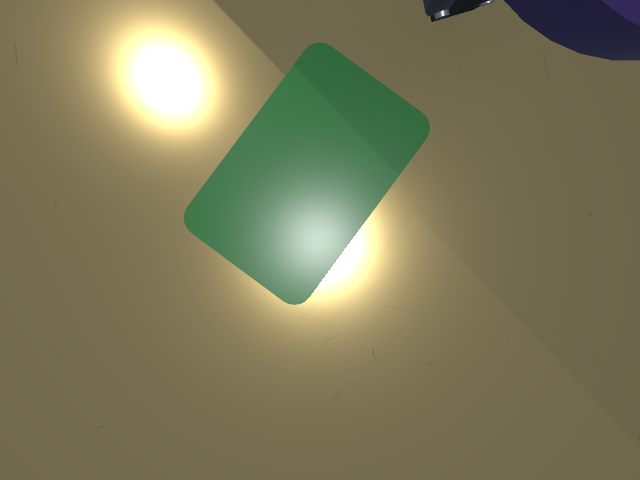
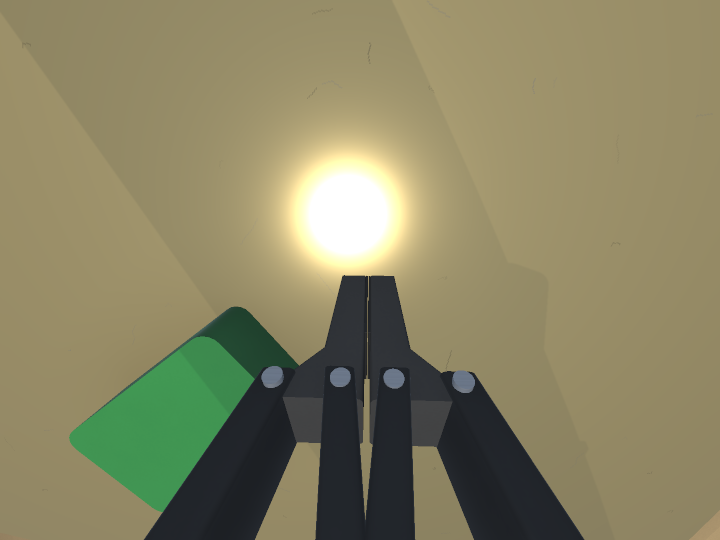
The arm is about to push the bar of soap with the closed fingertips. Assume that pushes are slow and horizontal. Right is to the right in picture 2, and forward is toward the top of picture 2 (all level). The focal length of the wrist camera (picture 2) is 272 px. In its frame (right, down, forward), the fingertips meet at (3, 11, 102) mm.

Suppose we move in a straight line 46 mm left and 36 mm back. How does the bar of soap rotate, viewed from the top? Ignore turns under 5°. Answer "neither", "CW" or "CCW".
neither

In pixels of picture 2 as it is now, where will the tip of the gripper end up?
(256, 376)
